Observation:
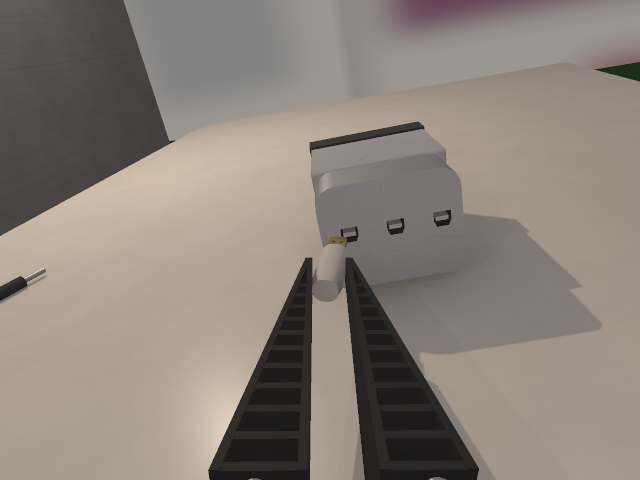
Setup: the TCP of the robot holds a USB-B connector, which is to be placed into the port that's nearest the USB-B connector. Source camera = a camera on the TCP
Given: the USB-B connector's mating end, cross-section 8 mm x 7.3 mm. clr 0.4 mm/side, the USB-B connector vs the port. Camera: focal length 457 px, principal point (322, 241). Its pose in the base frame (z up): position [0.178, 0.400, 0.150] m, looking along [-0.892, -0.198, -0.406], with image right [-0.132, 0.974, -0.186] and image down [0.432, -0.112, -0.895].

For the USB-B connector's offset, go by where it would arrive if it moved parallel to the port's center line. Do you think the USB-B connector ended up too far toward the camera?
Yes

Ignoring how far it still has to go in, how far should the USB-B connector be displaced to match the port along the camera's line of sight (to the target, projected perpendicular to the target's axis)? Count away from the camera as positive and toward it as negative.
+1.1 mm

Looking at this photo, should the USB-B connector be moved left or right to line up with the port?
It should be moved right.

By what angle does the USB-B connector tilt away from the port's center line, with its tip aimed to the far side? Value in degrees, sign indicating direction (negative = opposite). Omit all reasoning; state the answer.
-1

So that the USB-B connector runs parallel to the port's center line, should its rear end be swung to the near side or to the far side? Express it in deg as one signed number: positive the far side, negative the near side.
-1

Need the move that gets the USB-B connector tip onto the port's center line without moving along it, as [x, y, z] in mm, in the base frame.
[-0.9, 5.9, -1.4]

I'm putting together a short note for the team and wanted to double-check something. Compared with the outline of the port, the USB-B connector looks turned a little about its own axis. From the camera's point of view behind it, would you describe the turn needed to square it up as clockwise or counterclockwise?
Counterclockwise

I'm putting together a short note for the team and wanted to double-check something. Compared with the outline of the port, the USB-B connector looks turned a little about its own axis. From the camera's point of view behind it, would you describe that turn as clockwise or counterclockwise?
Clockwise

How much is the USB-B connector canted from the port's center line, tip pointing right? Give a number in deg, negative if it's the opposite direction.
+10

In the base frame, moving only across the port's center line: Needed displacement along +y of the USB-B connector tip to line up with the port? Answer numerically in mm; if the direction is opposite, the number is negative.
+5.9

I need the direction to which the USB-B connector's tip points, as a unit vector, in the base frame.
[-1.00, 0.03, 0.01]
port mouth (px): (349, 235)
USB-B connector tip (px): (338, 243)
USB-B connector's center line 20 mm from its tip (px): (332, 263)
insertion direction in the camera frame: [-0.01, -0.41, 0.91]
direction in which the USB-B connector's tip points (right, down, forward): [0.16, -0.45, 0.88]
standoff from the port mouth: 10.6 mm
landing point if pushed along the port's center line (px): (337, 234)
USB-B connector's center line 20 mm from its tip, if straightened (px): (340, 262)
